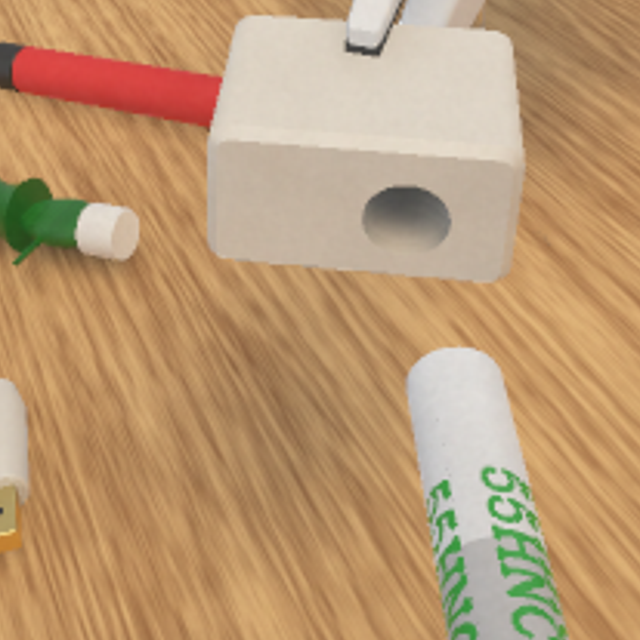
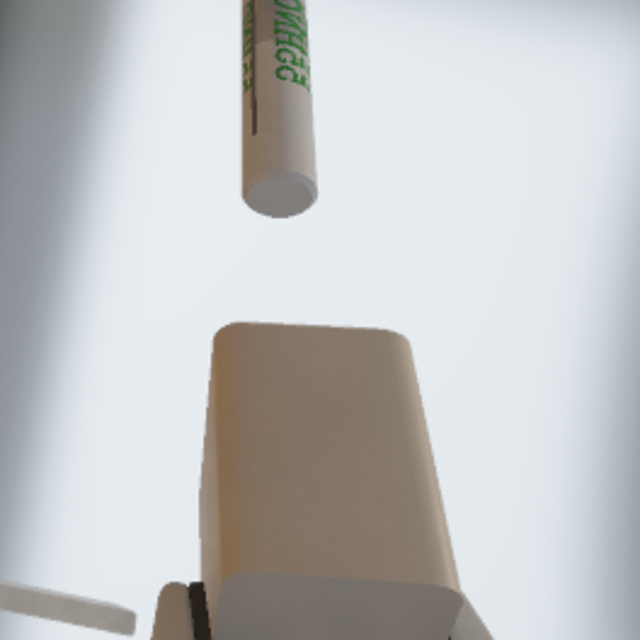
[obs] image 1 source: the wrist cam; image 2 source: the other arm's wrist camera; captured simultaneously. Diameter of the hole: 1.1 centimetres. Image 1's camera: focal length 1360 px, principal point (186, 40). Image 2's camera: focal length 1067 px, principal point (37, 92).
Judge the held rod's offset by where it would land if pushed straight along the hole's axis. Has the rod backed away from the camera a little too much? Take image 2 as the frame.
No
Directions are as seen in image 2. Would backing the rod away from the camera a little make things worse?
No
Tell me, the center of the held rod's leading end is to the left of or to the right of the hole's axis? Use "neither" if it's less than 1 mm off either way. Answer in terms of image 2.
neither
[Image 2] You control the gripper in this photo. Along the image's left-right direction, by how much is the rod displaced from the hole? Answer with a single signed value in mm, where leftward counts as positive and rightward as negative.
-1 mm
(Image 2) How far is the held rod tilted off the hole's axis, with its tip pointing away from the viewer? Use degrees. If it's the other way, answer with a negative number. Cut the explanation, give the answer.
6.7
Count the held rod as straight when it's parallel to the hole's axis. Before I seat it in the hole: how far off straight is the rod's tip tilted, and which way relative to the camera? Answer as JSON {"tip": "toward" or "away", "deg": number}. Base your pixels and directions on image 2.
{"tip": "away", "deg": 6.7}
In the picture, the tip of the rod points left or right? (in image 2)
left
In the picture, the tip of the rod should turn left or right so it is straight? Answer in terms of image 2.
right
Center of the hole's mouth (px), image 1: (406, 221)
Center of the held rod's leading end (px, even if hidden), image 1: (453, 378)
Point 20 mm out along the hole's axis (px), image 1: (403, 329)
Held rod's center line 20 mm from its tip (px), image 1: (483, 524)
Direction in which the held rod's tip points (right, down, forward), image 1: [0.03, -0.47, 0.88]
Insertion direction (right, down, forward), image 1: [0.15, -0.50, 0.85]
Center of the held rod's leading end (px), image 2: (279, 198)
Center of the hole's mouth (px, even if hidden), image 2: (292, 390)
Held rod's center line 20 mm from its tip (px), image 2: (276, 92)
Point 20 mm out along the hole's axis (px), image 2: (280, 264)
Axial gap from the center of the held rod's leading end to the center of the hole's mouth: 27 mm
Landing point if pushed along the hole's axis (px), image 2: (296, 362)
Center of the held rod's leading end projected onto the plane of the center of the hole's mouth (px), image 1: (449, 225)
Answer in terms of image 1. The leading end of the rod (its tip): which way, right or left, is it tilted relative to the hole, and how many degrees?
Left, 7.3°
